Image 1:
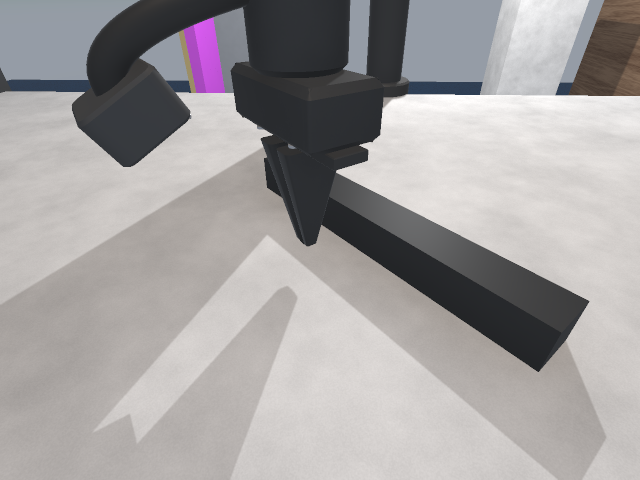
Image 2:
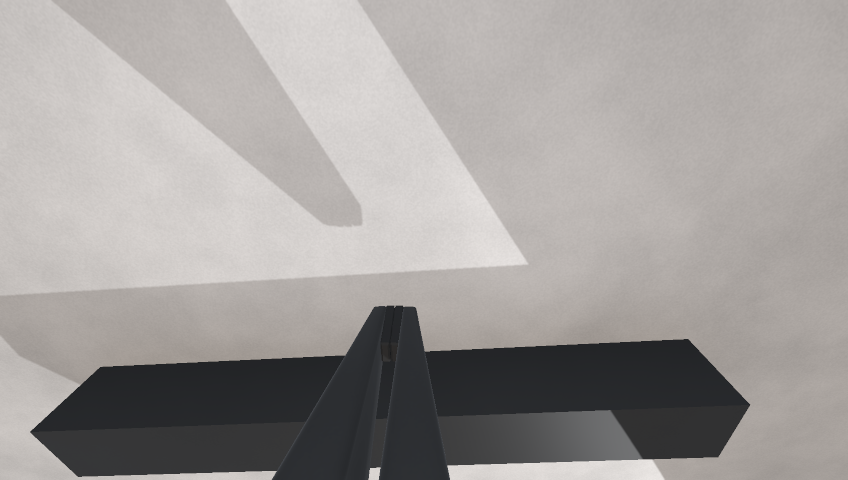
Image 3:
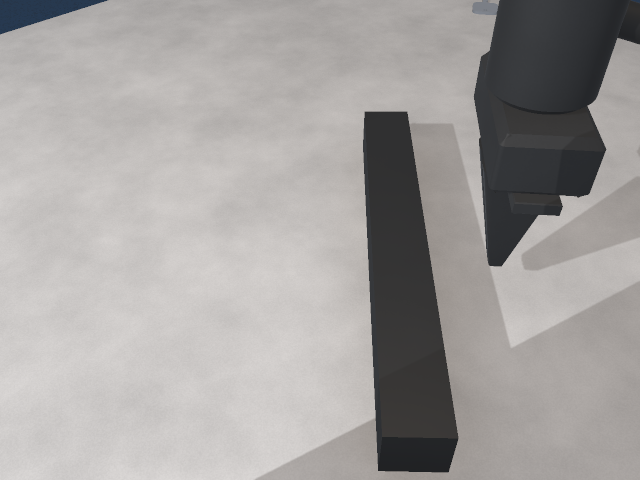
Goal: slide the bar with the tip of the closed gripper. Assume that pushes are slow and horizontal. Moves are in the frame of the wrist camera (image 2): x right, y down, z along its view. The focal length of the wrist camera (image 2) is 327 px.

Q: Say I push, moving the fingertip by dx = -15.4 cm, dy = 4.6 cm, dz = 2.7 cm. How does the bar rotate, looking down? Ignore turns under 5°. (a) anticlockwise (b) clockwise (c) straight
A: c

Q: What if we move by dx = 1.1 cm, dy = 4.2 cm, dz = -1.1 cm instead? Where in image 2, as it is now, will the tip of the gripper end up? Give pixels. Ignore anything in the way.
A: (429, 469)

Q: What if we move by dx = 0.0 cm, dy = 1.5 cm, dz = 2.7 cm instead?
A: (401, 336)

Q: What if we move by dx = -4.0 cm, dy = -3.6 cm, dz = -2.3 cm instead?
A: (227, 188)

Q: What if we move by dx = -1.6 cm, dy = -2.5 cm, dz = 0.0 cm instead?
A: (345, 234)
